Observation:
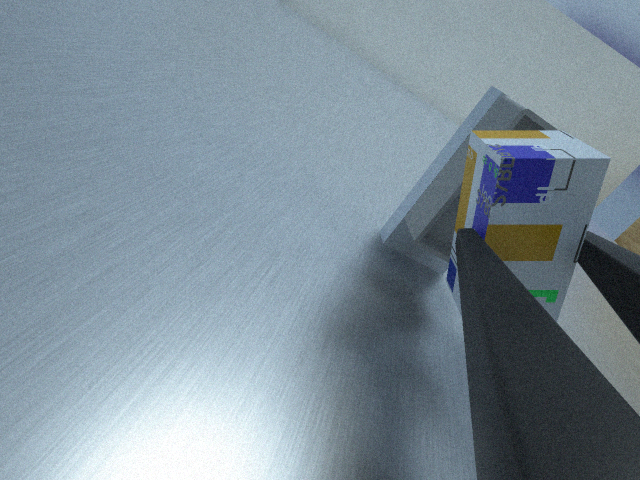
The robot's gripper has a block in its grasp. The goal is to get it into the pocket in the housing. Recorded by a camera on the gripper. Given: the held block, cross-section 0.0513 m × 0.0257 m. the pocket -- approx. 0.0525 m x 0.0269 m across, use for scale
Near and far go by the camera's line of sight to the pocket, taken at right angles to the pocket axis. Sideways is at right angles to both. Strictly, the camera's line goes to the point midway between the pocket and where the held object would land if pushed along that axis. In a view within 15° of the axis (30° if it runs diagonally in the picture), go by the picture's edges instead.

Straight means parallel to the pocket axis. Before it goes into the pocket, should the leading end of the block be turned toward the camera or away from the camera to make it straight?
toward
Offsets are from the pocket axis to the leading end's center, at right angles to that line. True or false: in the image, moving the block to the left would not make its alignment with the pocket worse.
False
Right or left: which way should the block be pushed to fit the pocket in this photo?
It should be pushed to the right.
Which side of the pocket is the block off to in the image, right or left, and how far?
Left, 2 mm
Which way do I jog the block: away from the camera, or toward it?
away
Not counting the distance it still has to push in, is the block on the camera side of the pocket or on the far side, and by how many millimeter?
On the camera side, 6 mm.
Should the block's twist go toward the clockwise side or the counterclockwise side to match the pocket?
clockwise
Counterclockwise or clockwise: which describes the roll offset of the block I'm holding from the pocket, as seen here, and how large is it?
Counterclockwise, 31°.
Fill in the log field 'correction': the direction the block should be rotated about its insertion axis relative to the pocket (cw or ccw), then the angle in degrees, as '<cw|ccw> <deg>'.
cw 31
